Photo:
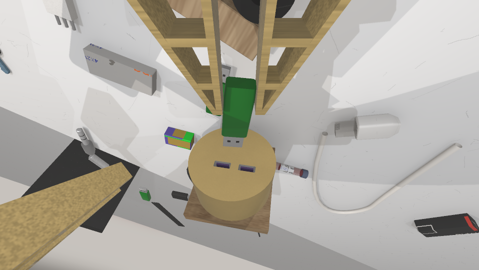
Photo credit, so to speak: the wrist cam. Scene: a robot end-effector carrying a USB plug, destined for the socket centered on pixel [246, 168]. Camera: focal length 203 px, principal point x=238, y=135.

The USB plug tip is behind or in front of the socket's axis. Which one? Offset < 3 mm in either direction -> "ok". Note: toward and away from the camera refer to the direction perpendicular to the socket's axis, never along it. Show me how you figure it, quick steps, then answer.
Leading end at x=232, y=144, socket at x=246, y=168
Gap along the axis ≈ 29.1 mm
Pushed straight in, it lands at x=233, y=168
Its miss has a component of 0.4 px toward the viewer
Scale that way ≈ 1.17 px/mm
Offset = 0.4 / 1.17 = 0.3 mm
=> ok

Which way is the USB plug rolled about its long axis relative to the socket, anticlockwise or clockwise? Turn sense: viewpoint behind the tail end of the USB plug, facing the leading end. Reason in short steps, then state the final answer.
Across its leading end, its midline runs from x=223, y=143 to x=242, y=144
Matched to the socket, that would run from x=223, y=142 to x=241, y=146
So it's rolled about 10° anticlockwise
=> anticlockwise

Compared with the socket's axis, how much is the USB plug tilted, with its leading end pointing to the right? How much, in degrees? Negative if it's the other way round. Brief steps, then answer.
Leading end at x=232, y=144
30 mm back along its center line: x=237, y=109
If it were straight, that would be at x=231, y=108
The difference has a component of 6.5 px to the right
At about 1.93 px/mm, that's 6.5 / 1.93 = 3.4 mm
Its tail end leans asin(3.4 / 30) = 7° that way, so its leading end points to the left
=> -7

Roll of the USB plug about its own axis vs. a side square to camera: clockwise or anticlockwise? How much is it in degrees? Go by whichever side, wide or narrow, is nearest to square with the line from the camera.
anticlockwise, 5°

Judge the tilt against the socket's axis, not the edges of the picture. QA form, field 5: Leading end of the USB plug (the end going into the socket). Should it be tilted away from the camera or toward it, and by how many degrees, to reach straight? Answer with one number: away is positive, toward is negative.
-2°

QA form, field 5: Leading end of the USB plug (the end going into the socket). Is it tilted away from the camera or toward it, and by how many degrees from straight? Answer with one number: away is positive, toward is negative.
2°

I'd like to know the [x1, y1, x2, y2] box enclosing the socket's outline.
[237, 164, 255, 172]

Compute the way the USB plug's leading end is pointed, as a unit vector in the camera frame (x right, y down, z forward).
[-0.11, 0.63, 0.77]

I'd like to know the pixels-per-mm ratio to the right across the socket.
1.4

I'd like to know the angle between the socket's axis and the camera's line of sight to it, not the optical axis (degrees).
32°

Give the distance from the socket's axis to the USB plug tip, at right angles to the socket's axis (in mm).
9.9 mm
